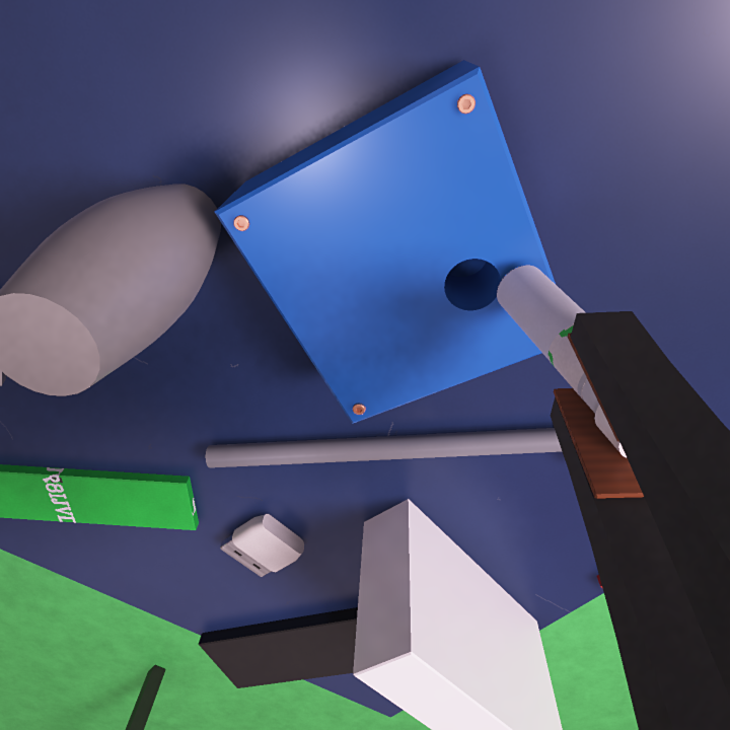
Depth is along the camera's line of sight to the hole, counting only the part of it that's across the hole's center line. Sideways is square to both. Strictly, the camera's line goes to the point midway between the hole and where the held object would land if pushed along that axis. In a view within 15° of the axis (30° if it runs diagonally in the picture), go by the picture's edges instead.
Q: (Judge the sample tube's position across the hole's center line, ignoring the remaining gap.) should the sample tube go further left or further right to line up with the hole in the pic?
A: further left
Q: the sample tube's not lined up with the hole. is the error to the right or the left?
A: to the right
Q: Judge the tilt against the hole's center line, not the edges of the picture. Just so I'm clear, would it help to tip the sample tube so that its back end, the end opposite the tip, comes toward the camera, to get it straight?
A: Yes
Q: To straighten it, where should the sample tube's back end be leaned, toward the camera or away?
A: It should be leaned toward the camera.
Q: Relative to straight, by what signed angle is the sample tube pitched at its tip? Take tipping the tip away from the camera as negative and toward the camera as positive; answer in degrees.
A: +15°
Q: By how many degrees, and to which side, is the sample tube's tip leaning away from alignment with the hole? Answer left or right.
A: 14 degrees, left
